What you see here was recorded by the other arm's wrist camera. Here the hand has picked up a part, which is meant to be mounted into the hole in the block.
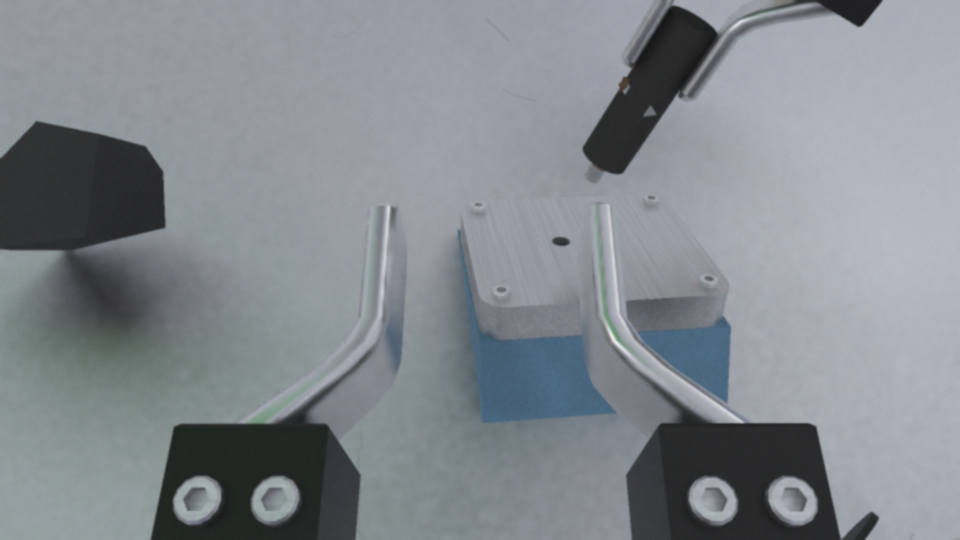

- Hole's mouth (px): (561, 241)
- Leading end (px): (590, 178)
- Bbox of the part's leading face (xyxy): [583, 172, 598, 183]
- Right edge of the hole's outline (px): (570, 242)
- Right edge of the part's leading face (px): (598, 182)
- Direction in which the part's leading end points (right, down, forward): [-0.42, 0.70, 0.58]
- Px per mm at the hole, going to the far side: 1.8
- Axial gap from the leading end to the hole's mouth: 19 mm
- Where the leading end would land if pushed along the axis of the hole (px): (584, 239)
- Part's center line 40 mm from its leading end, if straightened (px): (607, 24)
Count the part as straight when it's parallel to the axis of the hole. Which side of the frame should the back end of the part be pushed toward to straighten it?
Left
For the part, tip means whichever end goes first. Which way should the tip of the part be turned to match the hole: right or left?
Right
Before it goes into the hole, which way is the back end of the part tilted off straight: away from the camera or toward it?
The back end is tilted 4° toward the camera.
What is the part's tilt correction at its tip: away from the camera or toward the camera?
The tip needs 4° toward the camera.
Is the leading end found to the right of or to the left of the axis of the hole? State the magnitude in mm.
Right, 6 mm
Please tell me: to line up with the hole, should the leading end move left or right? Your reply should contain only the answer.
Left
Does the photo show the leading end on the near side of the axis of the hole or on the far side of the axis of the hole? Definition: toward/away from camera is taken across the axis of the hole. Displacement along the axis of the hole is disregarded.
Far side
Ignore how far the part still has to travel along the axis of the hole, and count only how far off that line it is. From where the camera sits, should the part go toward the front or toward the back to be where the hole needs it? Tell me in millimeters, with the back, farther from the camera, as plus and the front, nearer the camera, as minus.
-2 mm
